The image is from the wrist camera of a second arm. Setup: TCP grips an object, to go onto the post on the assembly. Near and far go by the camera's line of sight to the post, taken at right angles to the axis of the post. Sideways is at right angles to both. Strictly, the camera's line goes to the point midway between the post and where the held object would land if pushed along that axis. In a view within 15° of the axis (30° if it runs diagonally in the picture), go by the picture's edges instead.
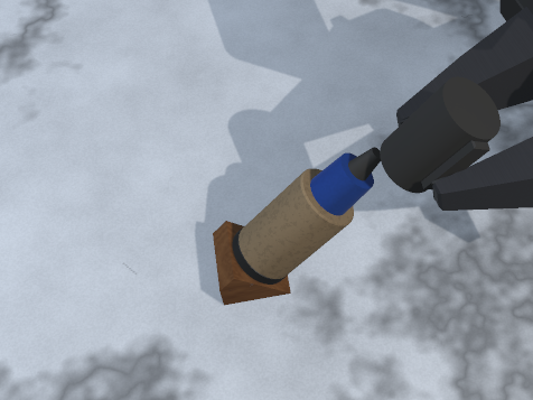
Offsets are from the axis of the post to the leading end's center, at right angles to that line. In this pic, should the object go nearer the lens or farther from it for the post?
Nearer
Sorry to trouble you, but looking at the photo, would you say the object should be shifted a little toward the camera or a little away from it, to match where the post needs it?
toward
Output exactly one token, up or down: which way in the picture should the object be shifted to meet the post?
up
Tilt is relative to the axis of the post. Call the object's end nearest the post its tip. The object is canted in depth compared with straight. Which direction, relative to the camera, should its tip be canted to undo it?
Toward the camera
